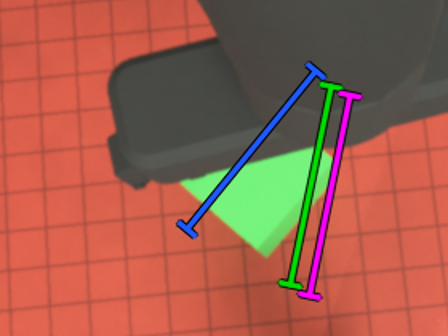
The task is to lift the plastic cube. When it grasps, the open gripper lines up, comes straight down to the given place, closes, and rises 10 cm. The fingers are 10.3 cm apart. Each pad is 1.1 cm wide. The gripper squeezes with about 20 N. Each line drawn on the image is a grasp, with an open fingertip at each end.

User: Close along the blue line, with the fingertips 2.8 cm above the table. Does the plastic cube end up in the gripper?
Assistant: Yes
